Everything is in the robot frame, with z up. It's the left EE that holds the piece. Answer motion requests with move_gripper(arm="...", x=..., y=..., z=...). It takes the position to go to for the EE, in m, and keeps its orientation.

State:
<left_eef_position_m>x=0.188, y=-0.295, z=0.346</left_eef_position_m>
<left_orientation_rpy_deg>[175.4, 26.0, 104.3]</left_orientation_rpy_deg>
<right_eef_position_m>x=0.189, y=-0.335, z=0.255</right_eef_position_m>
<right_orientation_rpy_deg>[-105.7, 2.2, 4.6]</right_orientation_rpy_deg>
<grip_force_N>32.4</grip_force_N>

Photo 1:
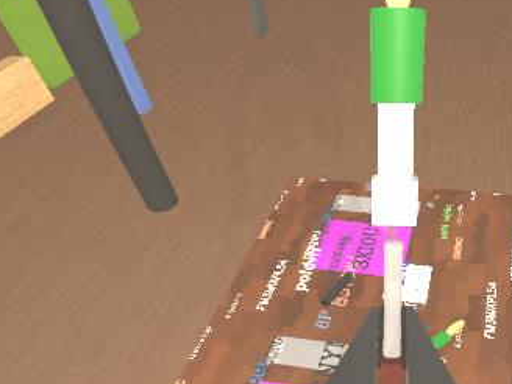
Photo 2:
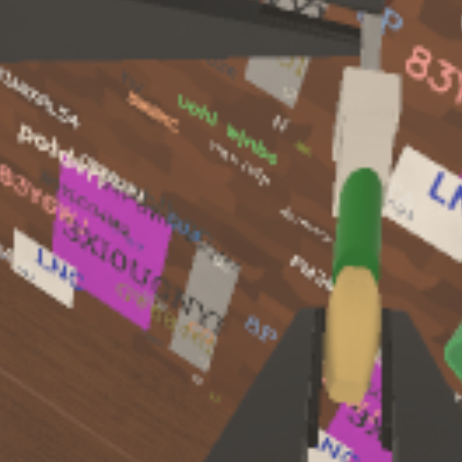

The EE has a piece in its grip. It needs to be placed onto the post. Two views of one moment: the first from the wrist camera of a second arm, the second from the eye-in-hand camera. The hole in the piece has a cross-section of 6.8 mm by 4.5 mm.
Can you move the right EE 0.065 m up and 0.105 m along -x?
move_gripper(arm="right", x=0.084, y=-0.335, z=0.320)
